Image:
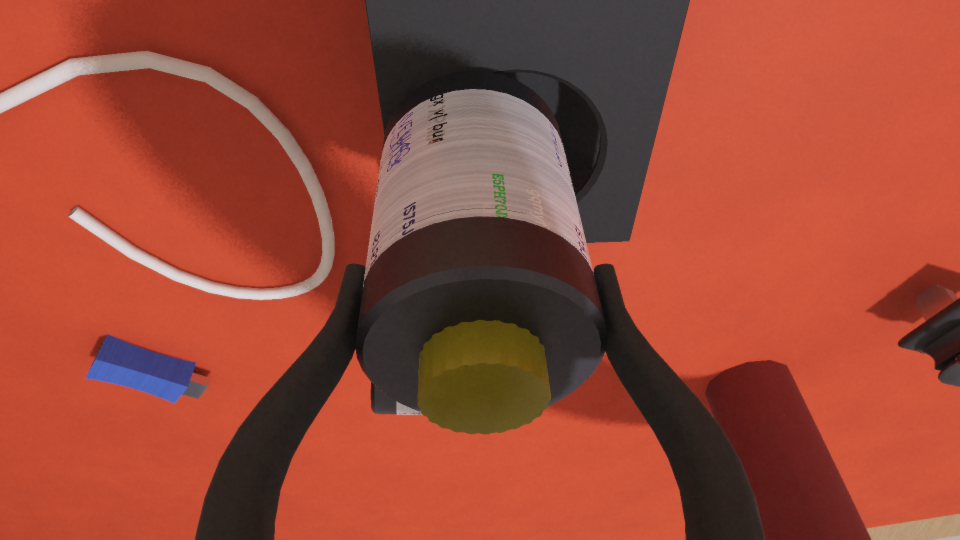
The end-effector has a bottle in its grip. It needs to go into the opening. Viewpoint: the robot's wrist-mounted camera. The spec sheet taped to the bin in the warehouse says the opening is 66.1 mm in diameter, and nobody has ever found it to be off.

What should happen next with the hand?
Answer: Move the bottle 13.9 mm right and 6.3 mm away from the camera. Then push it straight in.

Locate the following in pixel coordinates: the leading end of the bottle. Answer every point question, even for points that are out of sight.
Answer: (472, 150)

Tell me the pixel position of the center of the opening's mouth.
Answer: (511, 158)

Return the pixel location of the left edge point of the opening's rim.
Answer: (422, 168)

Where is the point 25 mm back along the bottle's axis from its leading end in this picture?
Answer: (474, 194)

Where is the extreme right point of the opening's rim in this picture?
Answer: (601, 148)

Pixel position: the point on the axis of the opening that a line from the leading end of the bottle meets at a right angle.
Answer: (512, 161)

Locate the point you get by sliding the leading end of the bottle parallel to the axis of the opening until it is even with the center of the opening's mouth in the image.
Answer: (472, 148)

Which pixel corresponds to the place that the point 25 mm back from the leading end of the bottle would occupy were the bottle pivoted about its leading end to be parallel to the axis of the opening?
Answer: (475, 195)

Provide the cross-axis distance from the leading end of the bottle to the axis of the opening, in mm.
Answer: 15.3
